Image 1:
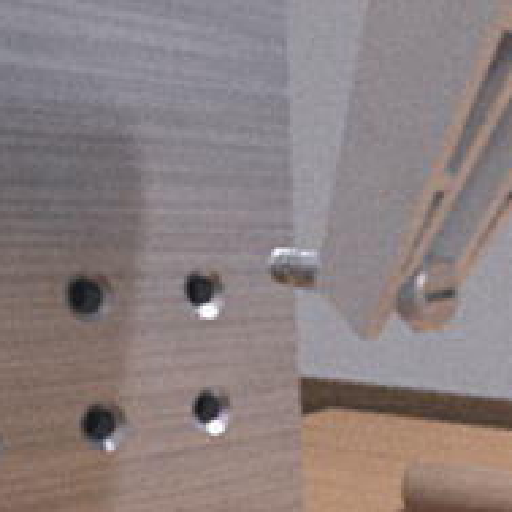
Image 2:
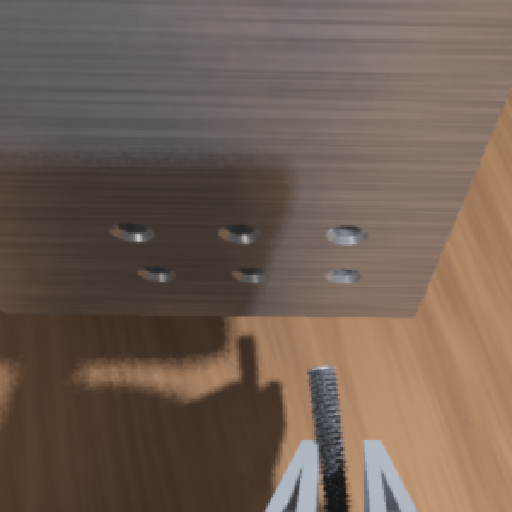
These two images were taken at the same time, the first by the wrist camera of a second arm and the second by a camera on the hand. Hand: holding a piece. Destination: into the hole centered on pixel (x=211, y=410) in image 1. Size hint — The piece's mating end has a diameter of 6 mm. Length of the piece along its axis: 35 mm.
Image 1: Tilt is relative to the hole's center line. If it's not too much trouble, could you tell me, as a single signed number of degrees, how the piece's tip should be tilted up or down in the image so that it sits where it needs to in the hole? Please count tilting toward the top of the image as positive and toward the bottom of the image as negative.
-2°

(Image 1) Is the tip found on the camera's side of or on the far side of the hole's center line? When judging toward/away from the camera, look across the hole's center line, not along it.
camera's side

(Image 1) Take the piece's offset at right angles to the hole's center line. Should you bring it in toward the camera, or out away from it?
Out away from it

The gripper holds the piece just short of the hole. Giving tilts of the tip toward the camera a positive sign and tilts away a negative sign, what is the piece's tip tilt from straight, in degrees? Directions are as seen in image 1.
+8°

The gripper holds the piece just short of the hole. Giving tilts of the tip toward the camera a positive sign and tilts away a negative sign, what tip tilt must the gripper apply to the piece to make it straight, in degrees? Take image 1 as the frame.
-8°
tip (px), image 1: (280, 266)
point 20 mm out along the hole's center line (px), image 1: (270, 426)
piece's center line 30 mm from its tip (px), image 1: (417, 291)
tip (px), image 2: (321, 369)
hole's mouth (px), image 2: (343, 276)
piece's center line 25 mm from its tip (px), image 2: (337, 504)
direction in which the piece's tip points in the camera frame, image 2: [-0.12, -0.94, 0.32]
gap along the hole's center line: 32 mm
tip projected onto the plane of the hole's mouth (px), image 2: (323, 220)
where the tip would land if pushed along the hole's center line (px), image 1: (177, 256)

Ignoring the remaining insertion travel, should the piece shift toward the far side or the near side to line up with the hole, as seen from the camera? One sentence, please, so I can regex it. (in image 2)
It should shift toward the far side.

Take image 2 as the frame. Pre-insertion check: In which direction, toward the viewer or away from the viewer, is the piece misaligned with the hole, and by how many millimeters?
Toward the viewer, 31 mm

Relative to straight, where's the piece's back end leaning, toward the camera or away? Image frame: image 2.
It's leaning away from the camera.
